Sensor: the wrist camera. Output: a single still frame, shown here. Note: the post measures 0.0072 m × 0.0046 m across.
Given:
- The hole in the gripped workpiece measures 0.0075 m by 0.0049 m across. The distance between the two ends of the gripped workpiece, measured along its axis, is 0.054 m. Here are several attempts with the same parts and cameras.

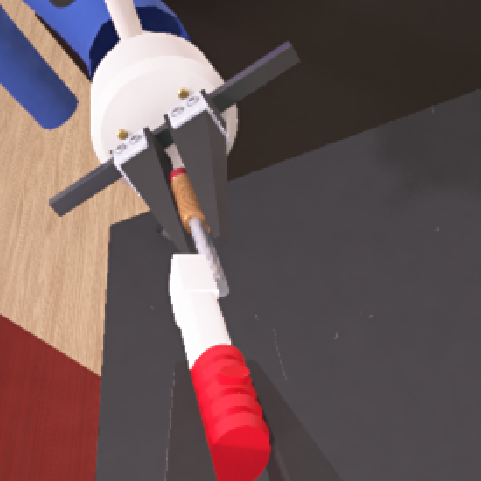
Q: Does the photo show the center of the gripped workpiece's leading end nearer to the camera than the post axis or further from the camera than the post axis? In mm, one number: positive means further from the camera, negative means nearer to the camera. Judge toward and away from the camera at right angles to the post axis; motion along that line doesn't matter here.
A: -10
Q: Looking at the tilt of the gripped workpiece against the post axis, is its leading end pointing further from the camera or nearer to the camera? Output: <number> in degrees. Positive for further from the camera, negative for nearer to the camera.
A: 0
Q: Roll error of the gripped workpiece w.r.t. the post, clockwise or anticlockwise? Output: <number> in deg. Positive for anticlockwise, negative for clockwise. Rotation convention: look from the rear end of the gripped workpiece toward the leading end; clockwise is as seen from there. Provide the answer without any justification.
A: -38
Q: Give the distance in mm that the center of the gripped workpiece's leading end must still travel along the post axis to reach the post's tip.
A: 2 mm

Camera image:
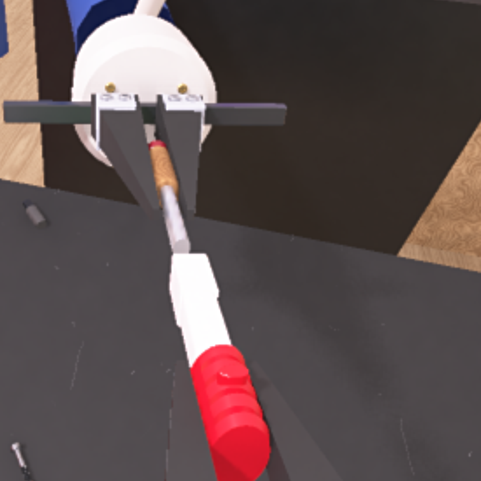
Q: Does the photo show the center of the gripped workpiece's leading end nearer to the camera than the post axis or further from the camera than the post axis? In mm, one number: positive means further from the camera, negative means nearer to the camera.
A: 0
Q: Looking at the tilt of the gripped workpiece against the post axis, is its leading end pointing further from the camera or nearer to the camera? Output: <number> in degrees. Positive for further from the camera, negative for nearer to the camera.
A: 0
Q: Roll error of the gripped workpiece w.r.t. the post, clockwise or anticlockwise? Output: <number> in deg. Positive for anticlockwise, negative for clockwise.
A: 0
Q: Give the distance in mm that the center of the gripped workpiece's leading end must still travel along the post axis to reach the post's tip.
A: 10 mm

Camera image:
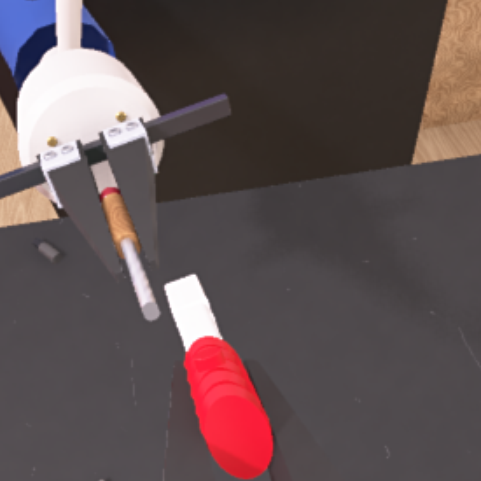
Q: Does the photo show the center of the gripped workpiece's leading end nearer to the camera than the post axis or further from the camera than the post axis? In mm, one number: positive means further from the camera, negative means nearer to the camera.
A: -4
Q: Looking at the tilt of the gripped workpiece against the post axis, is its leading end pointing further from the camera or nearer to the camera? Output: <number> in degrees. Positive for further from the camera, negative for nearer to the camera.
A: +16
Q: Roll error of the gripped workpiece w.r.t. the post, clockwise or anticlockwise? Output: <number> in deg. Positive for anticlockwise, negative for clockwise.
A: +2
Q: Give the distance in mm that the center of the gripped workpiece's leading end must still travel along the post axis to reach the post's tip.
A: 4 mm

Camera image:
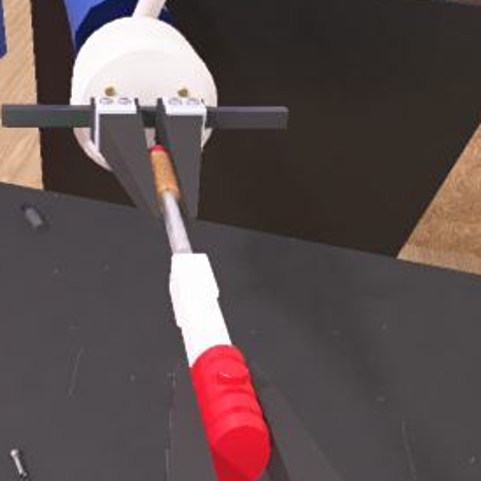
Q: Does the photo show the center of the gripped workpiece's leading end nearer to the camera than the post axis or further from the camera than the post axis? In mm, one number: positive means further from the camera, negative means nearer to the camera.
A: 0
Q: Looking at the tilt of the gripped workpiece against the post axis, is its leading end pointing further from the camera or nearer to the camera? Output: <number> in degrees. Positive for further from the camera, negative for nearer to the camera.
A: 0
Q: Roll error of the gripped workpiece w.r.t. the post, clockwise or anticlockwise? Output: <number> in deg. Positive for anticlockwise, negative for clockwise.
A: 0
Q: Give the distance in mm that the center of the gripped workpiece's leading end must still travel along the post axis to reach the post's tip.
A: 6 mm

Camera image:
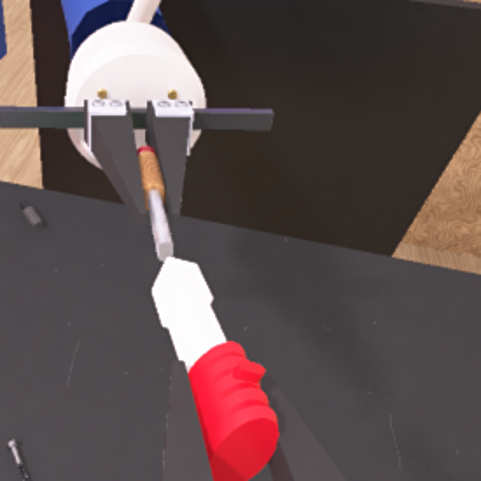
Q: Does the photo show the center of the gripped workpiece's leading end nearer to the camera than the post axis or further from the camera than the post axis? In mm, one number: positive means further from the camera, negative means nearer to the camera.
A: -3
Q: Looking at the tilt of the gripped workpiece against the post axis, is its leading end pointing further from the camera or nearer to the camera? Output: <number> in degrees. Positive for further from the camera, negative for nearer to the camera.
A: +2
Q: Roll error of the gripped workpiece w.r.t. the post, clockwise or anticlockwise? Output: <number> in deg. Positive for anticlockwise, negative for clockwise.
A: -19
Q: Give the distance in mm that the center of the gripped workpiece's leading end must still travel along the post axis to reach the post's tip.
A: 16 mm

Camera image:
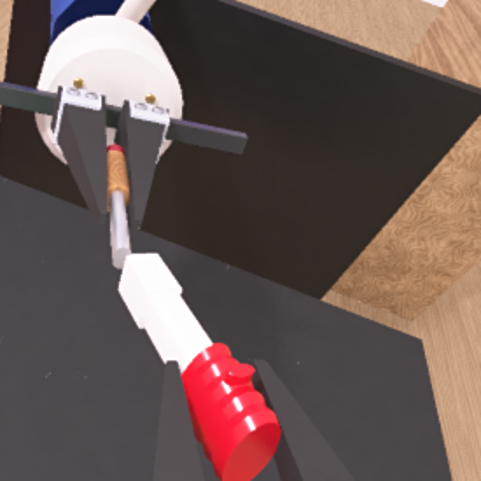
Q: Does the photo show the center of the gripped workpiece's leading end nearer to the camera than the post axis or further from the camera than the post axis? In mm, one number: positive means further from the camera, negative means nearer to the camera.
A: -1
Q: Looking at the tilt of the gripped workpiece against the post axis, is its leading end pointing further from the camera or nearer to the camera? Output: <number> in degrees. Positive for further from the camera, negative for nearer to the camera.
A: -5
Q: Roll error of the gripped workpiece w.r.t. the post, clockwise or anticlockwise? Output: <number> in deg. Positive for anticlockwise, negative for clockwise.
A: +2
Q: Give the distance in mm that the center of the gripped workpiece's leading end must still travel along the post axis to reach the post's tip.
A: 8 mm

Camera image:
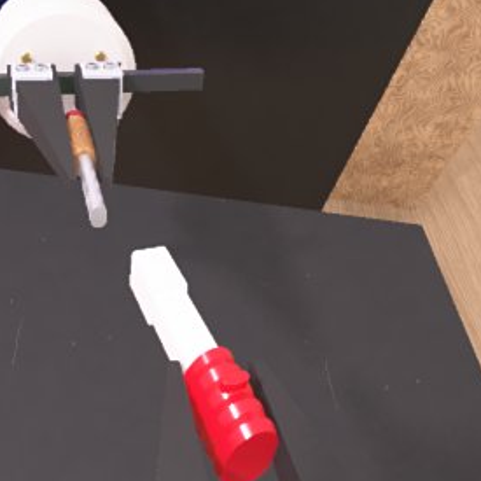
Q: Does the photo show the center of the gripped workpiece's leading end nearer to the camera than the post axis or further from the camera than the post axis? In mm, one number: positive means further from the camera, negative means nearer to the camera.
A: +6
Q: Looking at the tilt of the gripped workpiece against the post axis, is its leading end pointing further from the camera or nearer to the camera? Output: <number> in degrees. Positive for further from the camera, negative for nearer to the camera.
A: -4
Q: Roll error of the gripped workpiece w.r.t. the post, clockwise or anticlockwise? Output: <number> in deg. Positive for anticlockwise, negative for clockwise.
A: 0
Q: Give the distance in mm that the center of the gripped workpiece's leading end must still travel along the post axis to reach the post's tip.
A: 19 mm
